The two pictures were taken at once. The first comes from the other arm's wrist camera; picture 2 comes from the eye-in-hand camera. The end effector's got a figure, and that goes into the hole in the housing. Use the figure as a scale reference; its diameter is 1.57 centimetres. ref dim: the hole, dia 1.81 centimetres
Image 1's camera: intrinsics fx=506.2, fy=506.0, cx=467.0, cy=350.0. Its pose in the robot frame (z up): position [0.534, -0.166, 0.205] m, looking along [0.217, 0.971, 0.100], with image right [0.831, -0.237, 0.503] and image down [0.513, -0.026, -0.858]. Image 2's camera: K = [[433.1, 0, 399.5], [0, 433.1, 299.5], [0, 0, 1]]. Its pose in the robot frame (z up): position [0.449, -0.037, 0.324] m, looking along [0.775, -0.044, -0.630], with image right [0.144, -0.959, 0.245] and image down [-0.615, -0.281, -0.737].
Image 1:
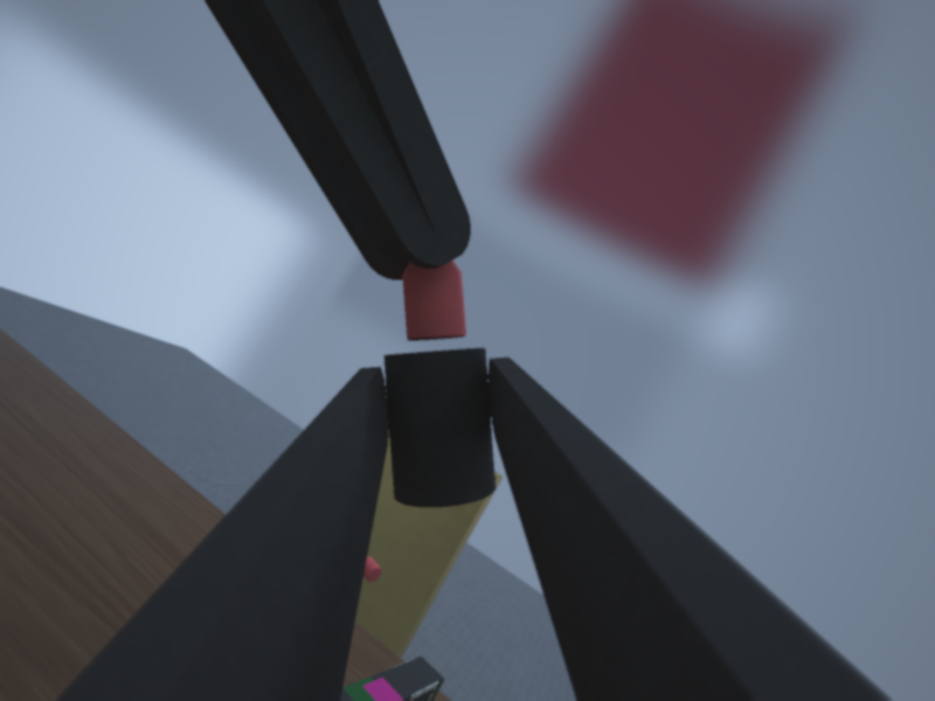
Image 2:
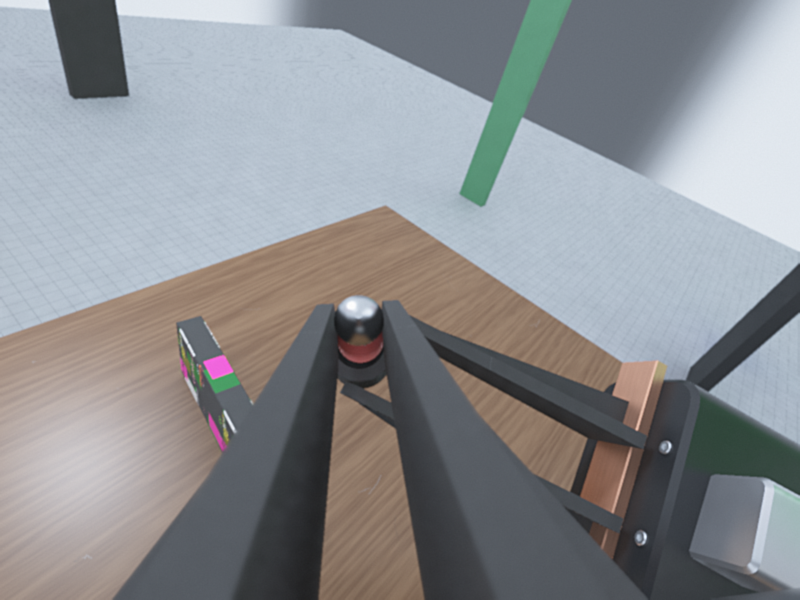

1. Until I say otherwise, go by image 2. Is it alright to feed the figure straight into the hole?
Yes. It's lined up and straight, so slide it straight in.
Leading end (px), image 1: (436, 338)
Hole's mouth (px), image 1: (434, 351)
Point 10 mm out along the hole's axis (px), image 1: (432, 313)
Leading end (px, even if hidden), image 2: (360, 339)
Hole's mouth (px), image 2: (359, 343)
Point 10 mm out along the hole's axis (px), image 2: (358, 338)
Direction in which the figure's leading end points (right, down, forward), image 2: [-0.07, 0.27, 0.96]
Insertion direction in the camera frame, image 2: [-0.07, 0.27, 0.96]
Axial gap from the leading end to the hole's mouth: 0.0031 m
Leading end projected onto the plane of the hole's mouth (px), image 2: (360, 341)
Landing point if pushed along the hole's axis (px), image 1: (437, 350)
